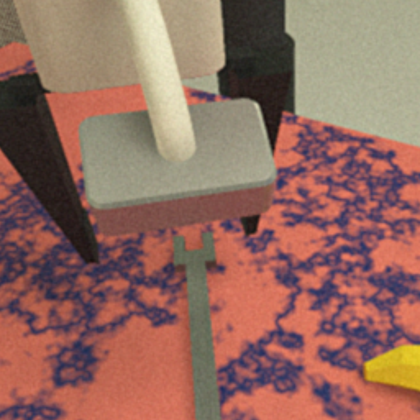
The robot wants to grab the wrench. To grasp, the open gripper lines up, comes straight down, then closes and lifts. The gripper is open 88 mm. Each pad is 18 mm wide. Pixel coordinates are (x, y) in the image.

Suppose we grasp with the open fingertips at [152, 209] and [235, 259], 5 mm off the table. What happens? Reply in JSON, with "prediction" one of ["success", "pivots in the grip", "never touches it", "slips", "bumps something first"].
{"prediction": "slips"}
